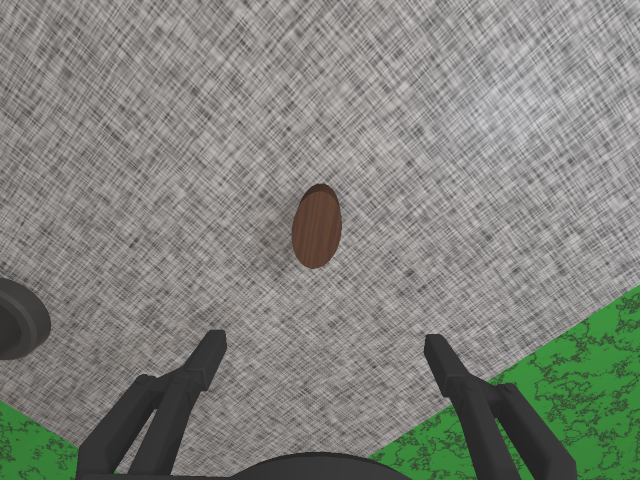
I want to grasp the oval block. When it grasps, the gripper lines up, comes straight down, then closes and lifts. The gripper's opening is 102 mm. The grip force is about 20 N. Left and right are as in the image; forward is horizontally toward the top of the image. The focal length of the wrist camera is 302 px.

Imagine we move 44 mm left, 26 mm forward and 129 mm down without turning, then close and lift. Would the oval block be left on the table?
Yes

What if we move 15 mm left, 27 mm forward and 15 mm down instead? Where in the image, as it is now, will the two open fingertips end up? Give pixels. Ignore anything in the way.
[202, 278] and [392, 282]

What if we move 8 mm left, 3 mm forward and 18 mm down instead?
[222, 315] and [400, 319]

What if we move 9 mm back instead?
[228, 353] and [422, 357]

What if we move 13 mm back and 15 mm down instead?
[237, 342] and [413, 345]
